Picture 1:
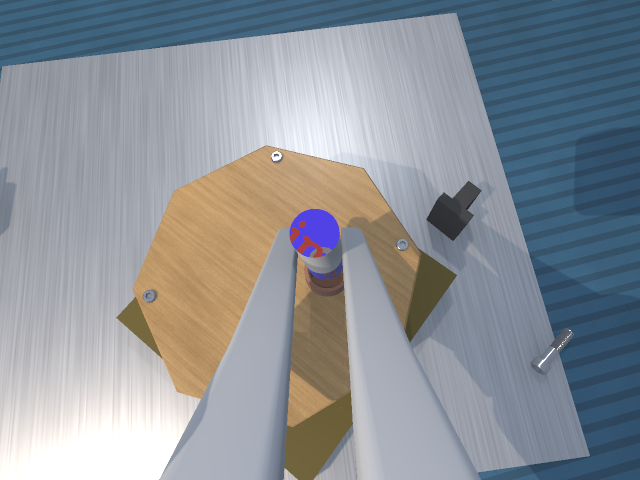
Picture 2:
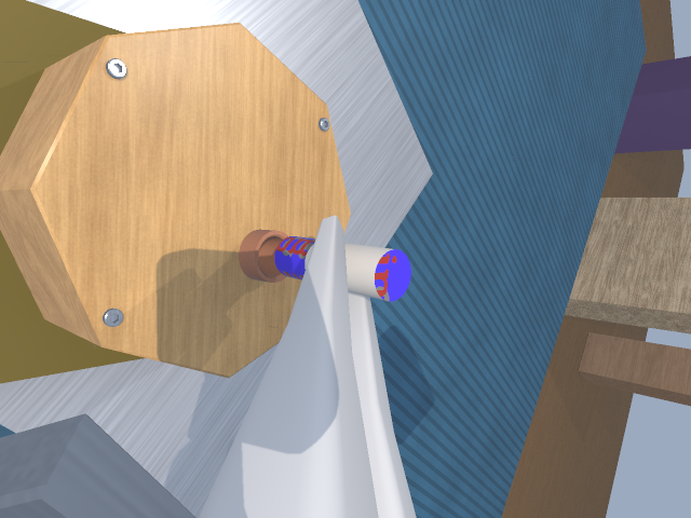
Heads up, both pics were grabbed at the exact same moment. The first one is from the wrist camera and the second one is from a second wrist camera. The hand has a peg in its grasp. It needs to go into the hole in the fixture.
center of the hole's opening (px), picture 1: (327, 268)
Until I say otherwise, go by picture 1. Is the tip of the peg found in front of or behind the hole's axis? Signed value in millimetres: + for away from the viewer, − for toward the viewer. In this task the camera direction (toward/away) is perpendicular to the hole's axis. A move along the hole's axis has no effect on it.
0.5
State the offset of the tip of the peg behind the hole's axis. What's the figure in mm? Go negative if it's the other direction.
0.5
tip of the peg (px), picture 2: (292, 256)
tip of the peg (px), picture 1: (325, 261)
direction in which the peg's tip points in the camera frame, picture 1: [0.08, 0.21, 0.97]
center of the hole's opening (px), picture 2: (275, 256)
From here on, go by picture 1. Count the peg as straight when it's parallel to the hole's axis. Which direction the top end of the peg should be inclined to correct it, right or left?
It should be inclined to the right.
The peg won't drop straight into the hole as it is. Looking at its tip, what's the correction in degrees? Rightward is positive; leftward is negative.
-3°
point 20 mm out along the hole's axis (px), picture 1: (327, 254)
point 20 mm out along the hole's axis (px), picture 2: (314, 261)
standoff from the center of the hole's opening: 8.9 mm
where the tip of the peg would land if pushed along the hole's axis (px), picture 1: (325, 267)
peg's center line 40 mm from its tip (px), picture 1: (317, 239)
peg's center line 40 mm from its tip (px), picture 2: (370, 271)
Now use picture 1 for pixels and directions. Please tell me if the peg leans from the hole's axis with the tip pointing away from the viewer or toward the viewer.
away
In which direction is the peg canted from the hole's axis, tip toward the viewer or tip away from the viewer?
away
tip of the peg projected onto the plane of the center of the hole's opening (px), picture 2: (275, 254)
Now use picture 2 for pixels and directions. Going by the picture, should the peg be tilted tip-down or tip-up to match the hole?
tip-down
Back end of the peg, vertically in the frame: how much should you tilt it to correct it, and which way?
2°, up
